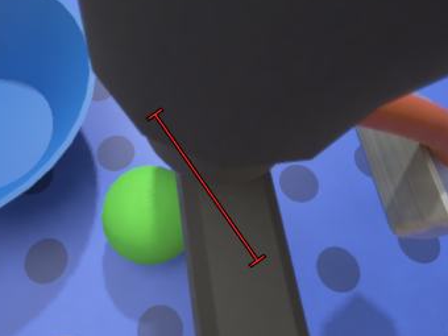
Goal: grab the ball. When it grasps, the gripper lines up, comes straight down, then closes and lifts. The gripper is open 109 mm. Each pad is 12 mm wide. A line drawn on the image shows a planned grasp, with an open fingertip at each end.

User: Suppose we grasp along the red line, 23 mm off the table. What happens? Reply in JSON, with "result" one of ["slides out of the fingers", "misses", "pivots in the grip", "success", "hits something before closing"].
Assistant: {"result": "misses"}
